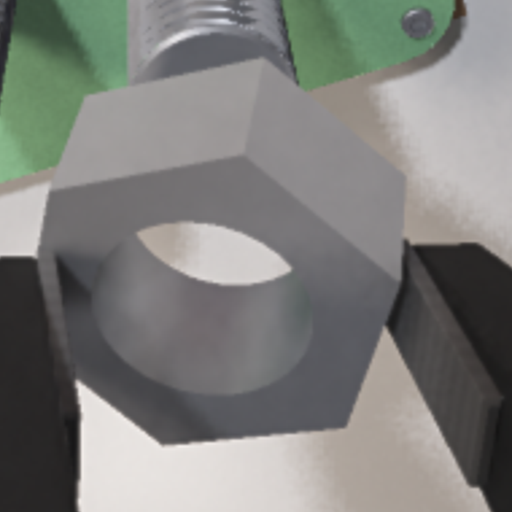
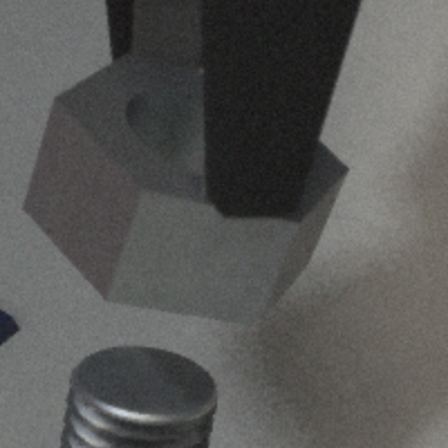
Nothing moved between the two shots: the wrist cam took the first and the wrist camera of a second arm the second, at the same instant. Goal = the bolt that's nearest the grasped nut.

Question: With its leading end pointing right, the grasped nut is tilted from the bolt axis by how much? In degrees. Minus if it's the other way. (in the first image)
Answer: +11
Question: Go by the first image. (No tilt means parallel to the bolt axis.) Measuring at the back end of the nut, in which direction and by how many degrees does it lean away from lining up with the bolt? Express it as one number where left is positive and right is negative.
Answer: +11°
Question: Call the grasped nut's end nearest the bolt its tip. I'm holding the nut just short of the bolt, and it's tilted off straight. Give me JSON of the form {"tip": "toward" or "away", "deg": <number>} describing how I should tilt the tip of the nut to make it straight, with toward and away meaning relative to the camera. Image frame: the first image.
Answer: {"tip": "away", "deg": 3}
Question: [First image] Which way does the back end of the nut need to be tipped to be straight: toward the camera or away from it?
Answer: The back end needs to be tipped toward the camera.
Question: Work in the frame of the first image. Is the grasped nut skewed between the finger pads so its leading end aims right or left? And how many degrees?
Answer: 18 degrees right
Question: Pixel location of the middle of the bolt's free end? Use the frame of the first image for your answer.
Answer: (213, 103)
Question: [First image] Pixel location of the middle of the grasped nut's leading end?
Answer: (223, 205)
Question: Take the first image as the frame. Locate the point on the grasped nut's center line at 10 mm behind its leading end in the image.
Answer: (206, 281)
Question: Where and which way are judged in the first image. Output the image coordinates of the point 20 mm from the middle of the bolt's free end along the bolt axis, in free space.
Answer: (225, 221)
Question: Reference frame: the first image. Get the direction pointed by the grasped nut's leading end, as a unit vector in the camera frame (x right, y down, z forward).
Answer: [0.28, -0.53, 0.80]
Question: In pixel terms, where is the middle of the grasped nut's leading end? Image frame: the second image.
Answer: (172, 240)
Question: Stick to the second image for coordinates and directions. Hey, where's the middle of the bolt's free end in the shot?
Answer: (147, 379)
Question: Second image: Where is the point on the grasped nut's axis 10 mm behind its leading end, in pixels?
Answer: (200, 164)
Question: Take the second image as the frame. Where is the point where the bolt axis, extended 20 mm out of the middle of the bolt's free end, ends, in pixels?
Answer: (176, 220)
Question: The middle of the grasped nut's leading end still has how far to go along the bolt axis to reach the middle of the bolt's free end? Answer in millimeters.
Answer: 17.6 mm
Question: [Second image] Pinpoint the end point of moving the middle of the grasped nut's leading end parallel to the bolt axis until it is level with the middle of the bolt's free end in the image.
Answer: (147, 379)
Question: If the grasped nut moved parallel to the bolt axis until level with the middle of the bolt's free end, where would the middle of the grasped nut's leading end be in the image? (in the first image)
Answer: (213, 103)
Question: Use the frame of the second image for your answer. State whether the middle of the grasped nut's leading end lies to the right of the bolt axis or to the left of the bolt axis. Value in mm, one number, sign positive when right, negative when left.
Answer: 0.0
